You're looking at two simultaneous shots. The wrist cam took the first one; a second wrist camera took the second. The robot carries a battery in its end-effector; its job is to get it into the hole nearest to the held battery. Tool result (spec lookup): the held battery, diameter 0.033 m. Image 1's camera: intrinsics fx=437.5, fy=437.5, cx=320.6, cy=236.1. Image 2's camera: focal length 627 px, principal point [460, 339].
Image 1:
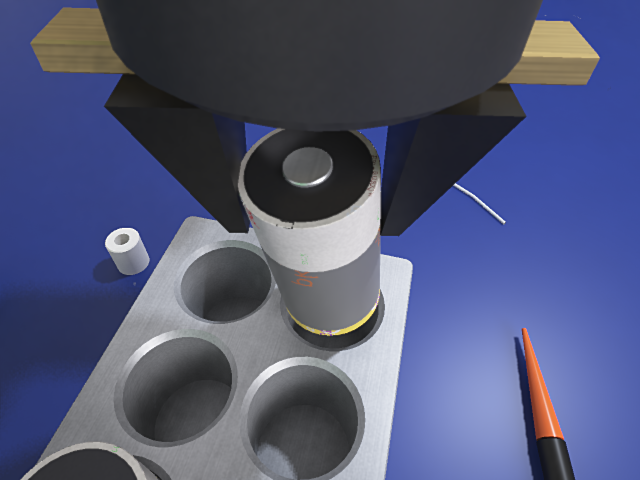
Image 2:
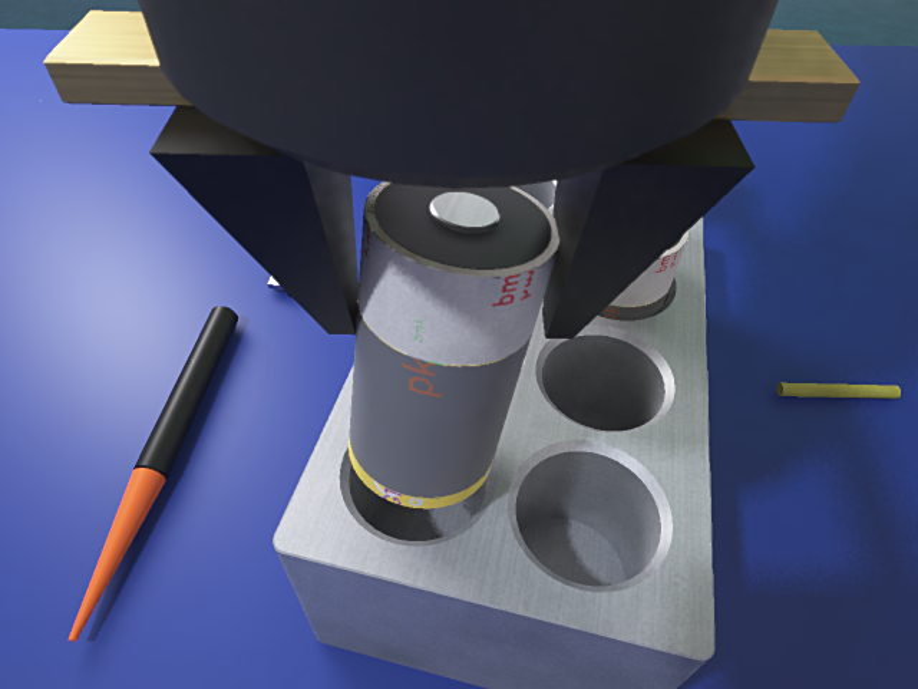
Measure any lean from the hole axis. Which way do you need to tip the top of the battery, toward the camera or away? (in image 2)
toward
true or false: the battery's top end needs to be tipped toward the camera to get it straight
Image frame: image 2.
true
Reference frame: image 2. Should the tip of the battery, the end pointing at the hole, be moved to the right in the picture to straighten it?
Yes
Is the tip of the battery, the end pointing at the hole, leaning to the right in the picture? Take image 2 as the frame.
No
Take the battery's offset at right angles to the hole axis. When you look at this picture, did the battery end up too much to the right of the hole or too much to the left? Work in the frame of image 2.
right
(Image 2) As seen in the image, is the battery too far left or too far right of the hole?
Too far right
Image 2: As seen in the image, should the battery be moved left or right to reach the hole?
Left
